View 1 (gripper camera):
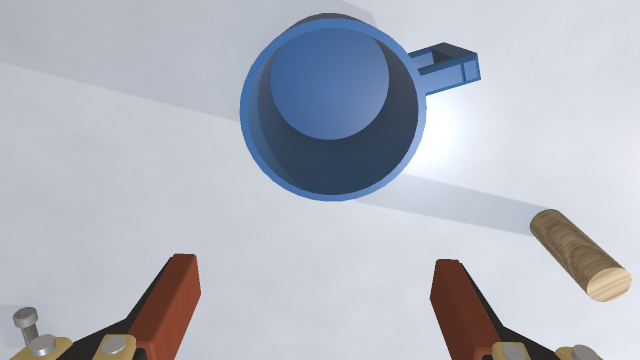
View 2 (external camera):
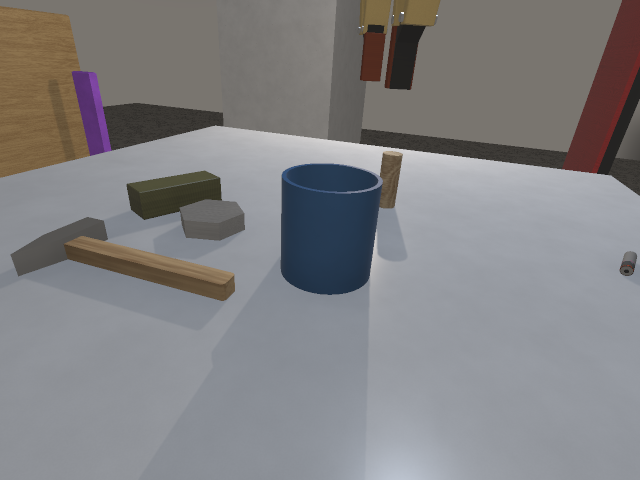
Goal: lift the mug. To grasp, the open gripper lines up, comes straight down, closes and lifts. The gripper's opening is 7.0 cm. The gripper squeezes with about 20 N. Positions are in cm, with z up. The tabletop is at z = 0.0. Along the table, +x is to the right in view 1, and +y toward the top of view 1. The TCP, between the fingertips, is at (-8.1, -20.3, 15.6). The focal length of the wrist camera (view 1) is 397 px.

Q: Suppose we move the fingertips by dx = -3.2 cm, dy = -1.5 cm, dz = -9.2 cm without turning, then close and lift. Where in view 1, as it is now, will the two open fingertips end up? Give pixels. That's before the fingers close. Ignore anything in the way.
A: (191, 188) and (324, 190)

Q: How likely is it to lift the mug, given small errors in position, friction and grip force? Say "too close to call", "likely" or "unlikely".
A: unlikely

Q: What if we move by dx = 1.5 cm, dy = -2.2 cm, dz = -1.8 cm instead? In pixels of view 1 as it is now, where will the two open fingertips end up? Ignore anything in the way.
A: (263, 293) and (454, 297)

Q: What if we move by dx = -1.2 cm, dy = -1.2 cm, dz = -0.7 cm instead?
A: (173, 289) and (385, 294)

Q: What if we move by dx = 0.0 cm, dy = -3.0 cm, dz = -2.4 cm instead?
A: (226, 299) and (407, 302)

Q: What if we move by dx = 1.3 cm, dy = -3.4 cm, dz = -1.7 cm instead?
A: (259, 320) and (446, 323)
